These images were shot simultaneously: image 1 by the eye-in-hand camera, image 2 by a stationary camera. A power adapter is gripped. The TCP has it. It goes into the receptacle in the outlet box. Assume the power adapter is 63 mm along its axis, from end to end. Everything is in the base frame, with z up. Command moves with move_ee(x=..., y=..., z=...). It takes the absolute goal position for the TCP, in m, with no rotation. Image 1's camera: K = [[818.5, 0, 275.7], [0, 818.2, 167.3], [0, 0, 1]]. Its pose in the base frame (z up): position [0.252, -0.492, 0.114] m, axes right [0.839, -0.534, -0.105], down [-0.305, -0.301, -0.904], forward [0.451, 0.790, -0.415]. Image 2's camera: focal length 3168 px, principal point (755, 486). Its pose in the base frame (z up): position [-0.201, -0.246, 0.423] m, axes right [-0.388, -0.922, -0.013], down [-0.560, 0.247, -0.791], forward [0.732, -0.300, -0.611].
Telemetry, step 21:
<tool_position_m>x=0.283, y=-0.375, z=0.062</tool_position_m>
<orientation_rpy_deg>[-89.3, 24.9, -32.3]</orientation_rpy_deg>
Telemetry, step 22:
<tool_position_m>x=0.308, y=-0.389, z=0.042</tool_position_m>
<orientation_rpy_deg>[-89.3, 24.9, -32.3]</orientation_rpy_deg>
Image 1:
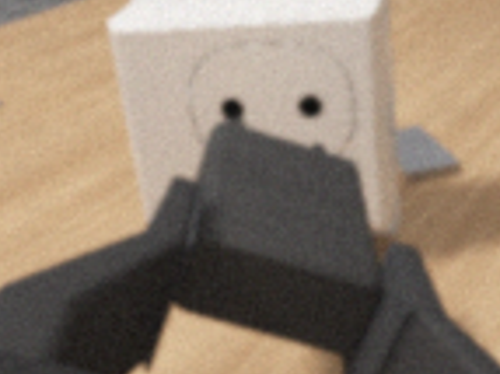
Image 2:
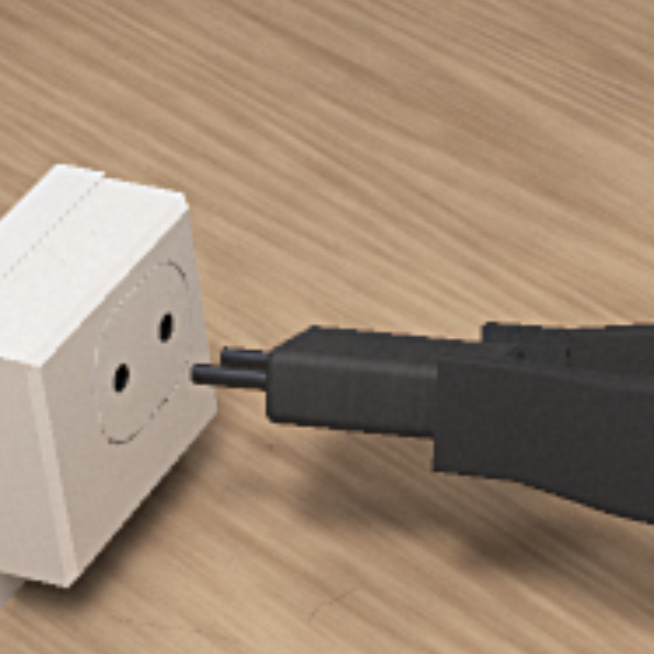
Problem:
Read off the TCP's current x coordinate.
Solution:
0.308 m
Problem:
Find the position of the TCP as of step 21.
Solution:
x=0.283, y=-0.375, z=0.062
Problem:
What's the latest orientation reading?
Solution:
[-89.3, 24.9, -32.3]
